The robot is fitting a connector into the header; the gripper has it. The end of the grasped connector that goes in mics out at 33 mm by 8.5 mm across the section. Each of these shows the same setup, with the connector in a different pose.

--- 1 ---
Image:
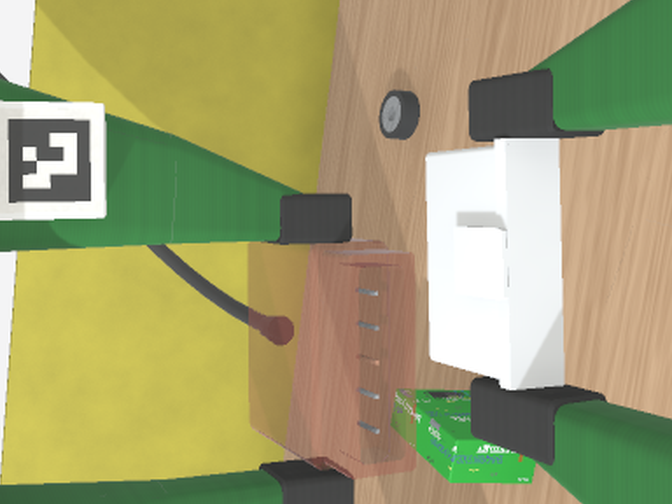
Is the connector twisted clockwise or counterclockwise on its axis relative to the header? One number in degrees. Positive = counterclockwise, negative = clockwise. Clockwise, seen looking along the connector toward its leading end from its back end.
0.0
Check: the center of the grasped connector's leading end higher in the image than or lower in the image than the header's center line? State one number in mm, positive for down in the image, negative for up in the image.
-20.0

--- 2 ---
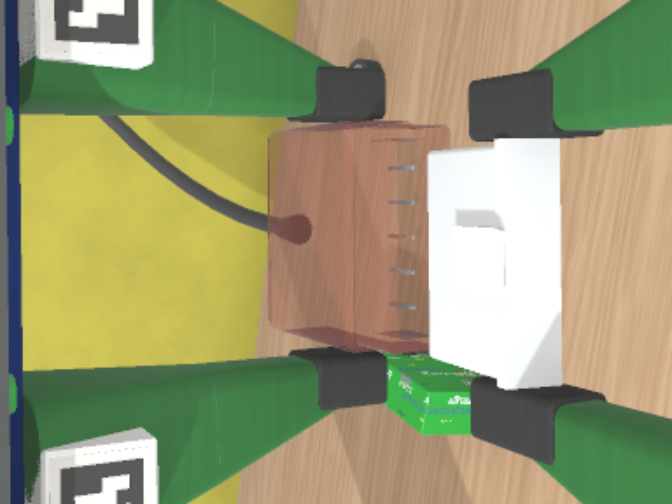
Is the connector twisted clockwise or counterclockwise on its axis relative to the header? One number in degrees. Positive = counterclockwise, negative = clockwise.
0.0
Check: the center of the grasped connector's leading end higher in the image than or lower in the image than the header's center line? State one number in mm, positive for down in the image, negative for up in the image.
2.1

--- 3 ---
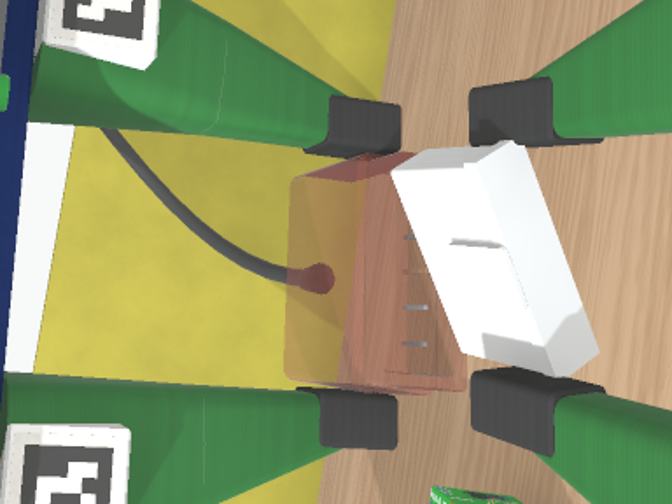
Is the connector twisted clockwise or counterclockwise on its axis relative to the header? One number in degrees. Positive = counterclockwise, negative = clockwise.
33.4
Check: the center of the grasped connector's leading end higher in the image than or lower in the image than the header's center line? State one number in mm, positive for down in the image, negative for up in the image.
-2.6

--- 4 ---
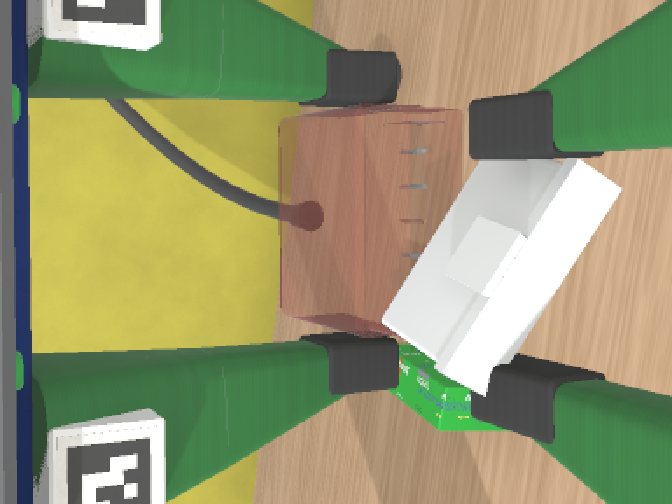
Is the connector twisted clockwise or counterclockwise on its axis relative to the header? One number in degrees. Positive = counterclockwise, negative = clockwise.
-27.4
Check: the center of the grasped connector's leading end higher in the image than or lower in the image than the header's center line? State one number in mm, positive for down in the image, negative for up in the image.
3.5

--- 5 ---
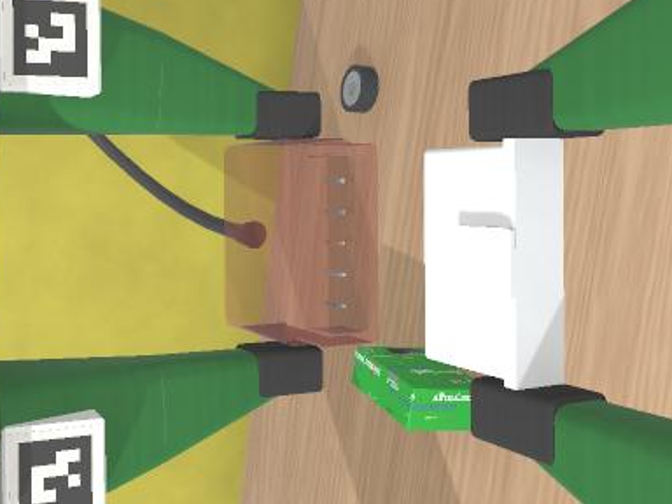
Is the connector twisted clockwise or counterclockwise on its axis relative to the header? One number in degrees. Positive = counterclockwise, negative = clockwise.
0.0
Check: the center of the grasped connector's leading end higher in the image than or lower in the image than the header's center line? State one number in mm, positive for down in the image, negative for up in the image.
0.0

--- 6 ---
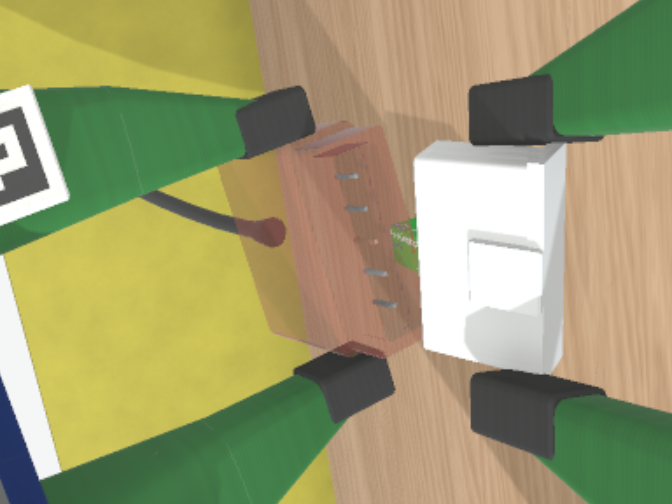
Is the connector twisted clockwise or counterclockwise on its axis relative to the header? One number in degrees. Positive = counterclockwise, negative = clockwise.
0.3
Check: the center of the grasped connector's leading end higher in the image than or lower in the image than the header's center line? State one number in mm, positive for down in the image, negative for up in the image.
0.1

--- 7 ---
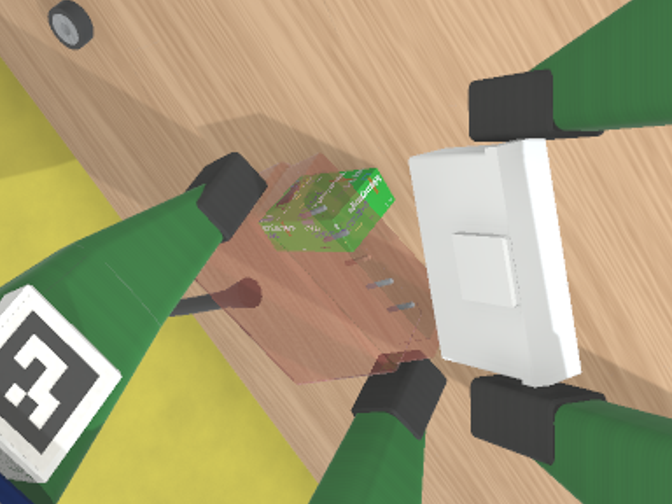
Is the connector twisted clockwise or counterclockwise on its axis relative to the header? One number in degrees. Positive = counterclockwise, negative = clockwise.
-31.4
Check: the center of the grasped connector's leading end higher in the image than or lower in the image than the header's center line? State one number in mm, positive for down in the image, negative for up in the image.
2.9

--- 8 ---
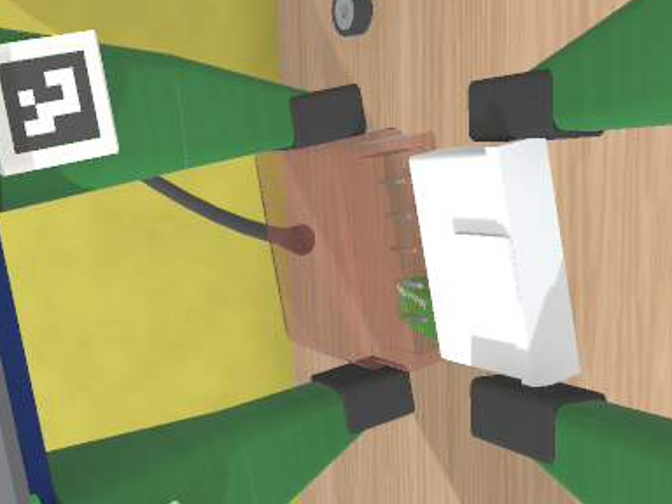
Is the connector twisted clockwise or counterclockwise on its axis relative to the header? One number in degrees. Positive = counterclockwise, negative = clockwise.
0.0
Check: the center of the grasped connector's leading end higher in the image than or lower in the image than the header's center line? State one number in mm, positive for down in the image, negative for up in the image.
-0.1
